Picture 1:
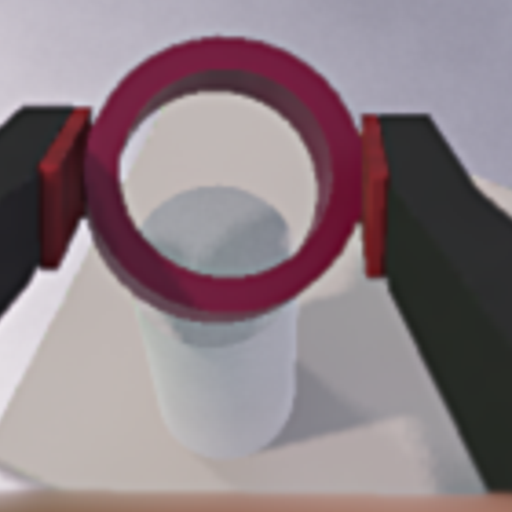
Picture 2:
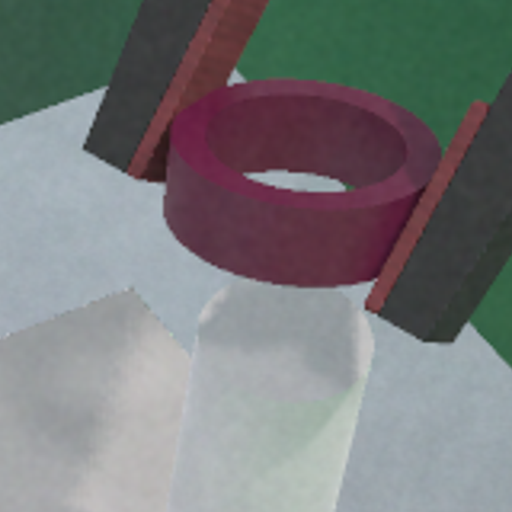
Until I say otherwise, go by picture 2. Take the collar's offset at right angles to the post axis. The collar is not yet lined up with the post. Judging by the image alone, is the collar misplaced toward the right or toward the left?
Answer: Toward the left
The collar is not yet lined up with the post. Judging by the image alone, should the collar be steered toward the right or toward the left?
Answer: Toward the right
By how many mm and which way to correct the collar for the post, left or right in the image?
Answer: 1 mm right
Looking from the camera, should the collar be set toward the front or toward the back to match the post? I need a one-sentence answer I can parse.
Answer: It should be set toward the back.
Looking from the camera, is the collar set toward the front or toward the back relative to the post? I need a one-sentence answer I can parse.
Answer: It is set toward the front.
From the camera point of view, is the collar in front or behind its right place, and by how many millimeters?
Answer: In front, 1 mm
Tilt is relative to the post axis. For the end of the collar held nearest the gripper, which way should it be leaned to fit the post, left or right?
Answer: right
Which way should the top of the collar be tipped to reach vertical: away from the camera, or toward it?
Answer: toward
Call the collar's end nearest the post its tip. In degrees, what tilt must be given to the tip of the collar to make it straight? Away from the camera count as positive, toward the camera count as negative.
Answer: +14°
